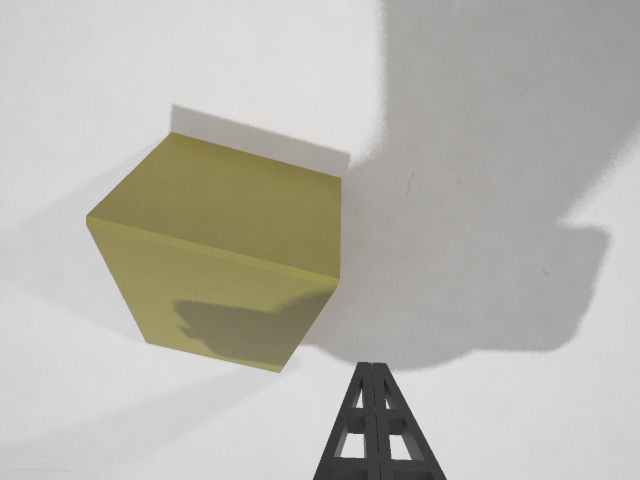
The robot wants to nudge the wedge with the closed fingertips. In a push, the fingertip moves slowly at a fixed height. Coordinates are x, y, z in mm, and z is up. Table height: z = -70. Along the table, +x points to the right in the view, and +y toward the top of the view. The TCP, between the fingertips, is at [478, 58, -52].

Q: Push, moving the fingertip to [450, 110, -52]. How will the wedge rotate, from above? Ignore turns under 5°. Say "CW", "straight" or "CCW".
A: CCW
